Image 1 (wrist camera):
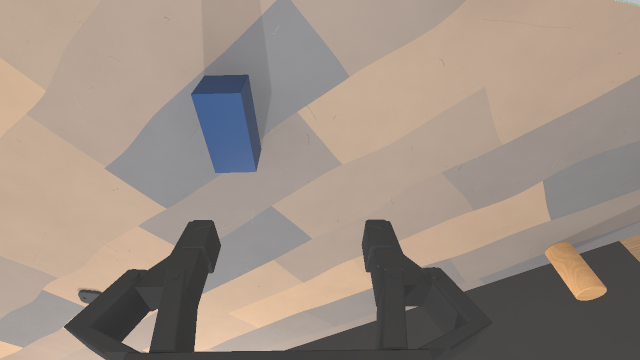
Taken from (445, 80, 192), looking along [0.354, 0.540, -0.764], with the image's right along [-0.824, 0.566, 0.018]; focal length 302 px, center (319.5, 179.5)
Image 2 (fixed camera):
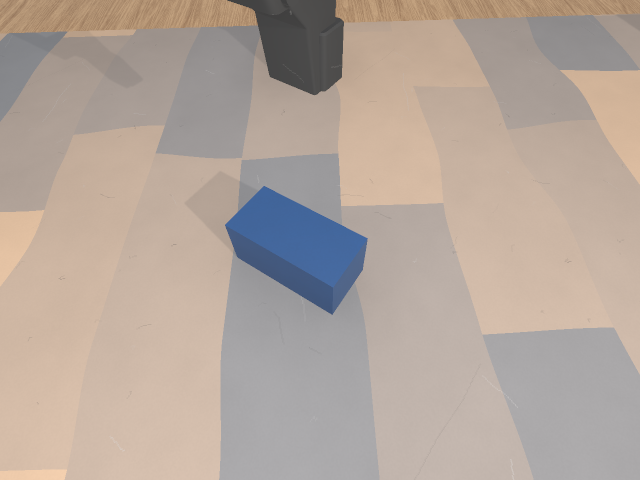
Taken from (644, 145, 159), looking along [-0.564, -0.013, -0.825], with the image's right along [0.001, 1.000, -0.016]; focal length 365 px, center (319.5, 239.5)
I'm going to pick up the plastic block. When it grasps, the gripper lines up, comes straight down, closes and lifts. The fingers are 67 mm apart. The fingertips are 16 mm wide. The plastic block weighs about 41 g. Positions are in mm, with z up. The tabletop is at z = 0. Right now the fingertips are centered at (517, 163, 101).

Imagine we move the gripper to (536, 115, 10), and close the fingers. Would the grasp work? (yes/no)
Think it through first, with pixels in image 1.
Open fingertips: (173, 91) and (280, 91)
Their height above the table: 10 mm
Way in: clear.
The fingers overlap it by 18 mm from their tips.
Width at the pads: 27 mm
Once gripped, the pads press on it head-on.
Weight: about 41 g
Center of mass: (231, 125), 24 mm horizontally from the middle of where it's gripped
The pads can hold that.
Answer: yes
